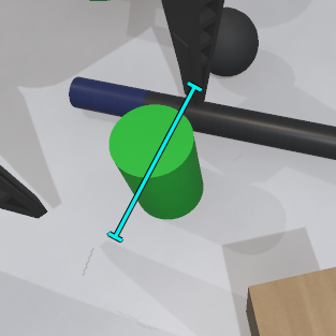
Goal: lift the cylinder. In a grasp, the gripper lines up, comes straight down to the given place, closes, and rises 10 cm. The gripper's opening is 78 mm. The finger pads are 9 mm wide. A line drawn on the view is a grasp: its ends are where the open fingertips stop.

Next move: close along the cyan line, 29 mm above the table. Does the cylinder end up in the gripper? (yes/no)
yes
